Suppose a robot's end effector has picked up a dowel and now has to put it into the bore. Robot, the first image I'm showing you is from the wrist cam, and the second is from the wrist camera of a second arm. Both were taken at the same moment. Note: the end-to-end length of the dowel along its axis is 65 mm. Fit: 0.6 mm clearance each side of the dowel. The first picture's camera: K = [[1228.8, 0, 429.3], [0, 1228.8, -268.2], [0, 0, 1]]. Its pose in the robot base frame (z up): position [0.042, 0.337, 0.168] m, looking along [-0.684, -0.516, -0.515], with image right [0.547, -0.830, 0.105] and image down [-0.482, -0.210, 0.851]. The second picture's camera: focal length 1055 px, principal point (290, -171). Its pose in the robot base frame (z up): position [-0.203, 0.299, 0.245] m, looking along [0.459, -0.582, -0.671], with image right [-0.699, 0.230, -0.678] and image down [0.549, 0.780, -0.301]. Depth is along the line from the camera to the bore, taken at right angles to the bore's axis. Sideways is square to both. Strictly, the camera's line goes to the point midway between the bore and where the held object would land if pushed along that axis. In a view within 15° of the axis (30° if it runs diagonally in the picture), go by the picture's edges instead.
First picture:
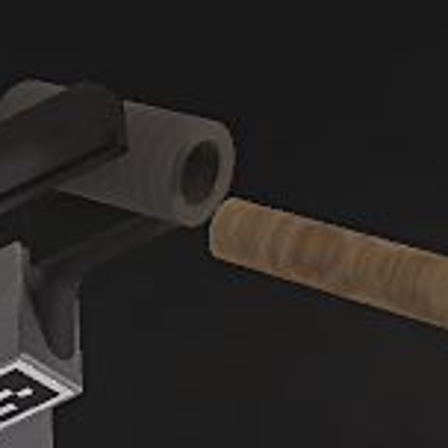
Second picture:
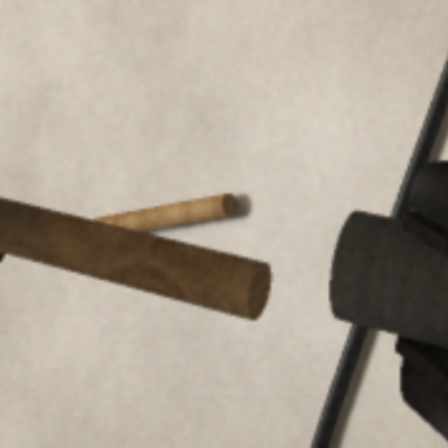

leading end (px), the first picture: (226, 227)
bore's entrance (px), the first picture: (202, 173)
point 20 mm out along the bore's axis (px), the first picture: (328, 205)
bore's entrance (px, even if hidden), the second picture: (348, 264)
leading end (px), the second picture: (260, 291)
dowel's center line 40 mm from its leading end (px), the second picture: (7, 226)
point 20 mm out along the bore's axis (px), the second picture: (213, 232)
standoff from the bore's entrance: 9 mm
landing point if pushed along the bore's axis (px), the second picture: (328, 308)
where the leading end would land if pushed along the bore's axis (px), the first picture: (168, 211)

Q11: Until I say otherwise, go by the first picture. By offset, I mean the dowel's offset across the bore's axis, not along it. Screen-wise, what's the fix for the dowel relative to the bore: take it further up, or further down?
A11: Take it further up on the screen.

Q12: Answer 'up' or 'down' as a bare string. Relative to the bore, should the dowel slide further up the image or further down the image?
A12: up

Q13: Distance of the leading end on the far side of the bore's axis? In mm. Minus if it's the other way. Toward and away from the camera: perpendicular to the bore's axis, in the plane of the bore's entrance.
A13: -5

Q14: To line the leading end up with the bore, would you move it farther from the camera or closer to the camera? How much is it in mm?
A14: farther, 5 mm

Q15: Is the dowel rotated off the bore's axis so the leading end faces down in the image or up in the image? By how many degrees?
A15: up, 1°

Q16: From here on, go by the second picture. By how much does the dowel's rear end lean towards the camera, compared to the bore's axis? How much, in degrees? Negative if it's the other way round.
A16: 1
